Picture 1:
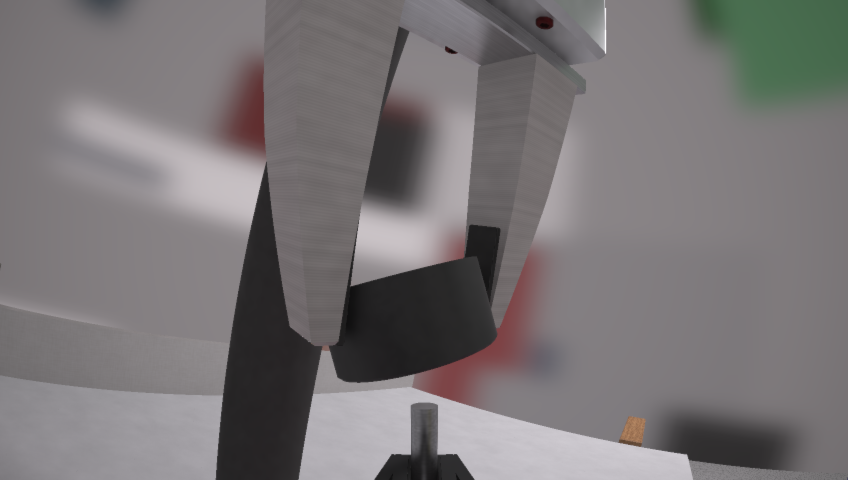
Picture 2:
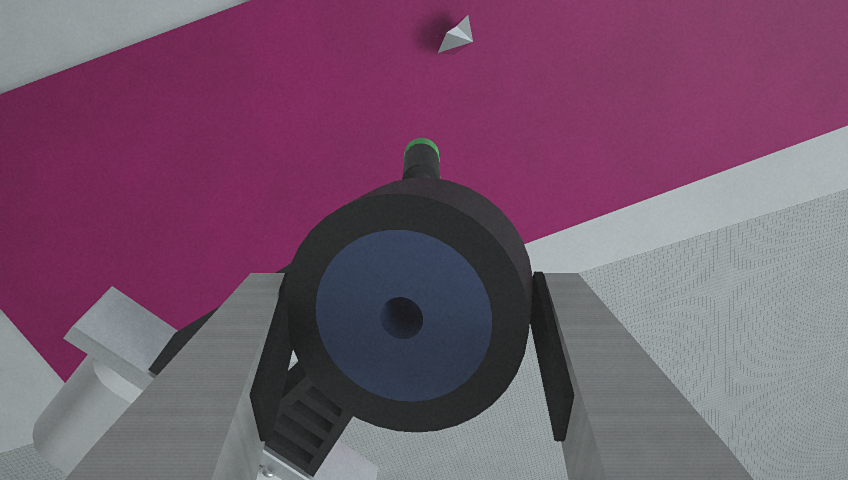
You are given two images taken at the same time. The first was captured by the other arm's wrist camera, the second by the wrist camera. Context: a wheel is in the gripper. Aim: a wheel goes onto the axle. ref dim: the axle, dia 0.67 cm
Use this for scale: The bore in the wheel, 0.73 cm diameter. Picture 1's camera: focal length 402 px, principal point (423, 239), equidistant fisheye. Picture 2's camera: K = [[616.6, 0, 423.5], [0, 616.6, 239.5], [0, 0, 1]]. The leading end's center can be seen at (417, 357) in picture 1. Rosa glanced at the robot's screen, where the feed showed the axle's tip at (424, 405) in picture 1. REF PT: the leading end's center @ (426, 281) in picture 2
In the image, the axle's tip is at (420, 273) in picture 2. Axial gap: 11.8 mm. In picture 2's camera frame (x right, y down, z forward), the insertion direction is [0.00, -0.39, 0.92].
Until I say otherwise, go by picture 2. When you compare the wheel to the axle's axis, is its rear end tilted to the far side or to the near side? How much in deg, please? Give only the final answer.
near side, 9.4°
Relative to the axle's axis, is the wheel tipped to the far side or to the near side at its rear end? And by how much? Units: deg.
near side, 9.4°
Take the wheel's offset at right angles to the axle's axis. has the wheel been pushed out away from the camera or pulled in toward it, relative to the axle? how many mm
pulled in toward the camera, 4 mm
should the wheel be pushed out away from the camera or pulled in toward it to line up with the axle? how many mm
pushed out away from the camera, 4 mm
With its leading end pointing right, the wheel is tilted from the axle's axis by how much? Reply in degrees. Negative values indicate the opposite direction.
11.6
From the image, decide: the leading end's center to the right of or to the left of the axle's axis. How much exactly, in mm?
right, 1 mm
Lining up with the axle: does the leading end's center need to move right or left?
left
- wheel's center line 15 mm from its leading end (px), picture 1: (402, 300)
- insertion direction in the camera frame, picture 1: [0.00, 0.99, -0.14]
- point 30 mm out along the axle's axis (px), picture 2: (419, 349)
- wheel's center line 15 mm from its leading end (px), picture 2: (409, 306)
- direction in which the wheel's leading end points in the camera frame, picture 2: [0.20, -0.22, 0.95]
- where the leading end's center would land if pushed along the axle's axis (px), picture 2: (426, 257)
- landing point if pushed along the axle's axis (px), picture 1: (417, 401)
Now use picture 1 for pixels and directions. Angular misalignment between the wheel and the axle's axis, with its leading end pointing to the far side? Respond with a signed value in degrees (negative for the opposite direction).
0.8
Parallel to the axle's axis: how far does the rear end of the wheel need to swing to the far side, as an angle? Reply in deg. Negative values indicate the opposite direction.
0.8
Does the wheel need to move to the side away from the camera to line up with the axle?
No
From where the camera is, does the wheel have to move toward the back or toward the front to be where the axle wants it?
front
